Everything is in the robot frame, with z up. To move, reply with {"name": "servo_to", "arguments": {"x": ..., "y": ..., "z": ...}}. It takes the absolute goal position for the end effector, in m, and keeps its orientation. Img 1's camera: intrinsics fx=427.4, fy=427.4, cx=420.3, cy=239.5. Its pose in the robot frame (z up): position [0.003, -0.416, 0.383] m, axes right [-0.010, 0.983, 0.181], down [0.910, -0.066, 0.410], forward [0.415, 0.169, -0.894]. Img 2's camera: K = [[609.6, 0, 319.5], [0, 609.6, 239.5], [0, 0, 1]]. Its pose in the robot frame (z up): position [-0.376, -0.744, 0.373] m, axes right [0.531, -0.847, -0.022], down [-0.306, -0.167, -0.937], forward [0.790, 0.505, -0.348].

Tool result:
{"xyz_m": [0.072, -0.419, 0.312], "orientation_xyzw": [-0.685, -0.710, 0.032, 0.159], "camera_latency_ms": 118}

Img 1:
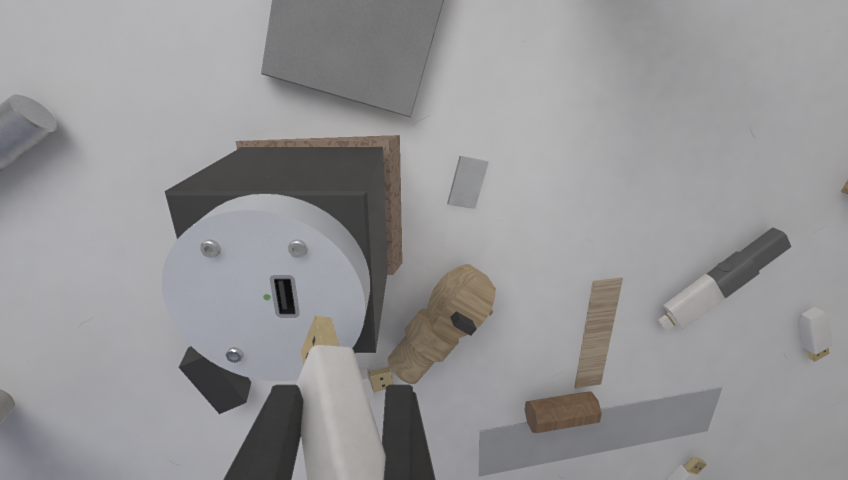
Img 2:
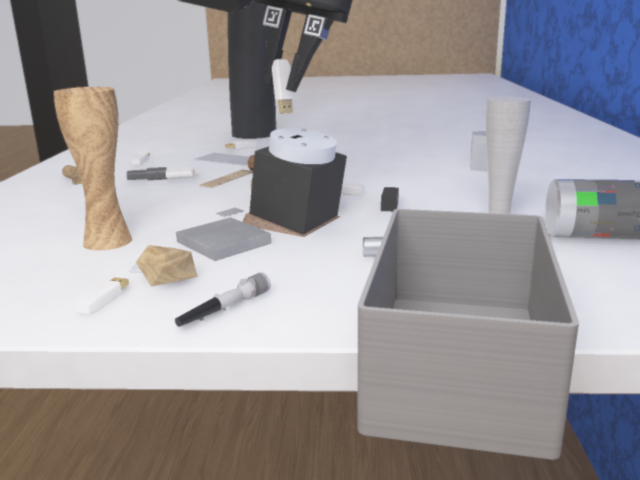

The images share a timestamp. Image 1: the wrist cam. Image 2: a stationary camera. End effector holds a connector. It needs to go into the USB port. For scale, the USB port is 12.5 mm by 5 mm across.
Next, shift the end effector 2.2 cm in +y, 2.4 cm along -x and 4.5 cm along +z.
{"name": "servo_to", "arguments": {"x": 0.048, "y": -0.397, "z": 0.357}}
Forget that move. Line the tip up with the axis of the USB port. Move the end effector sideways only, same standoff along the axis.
{"name": "servo_to", "arguments": {"x": 0.072, "y": -0.432, "z": 0.310}}
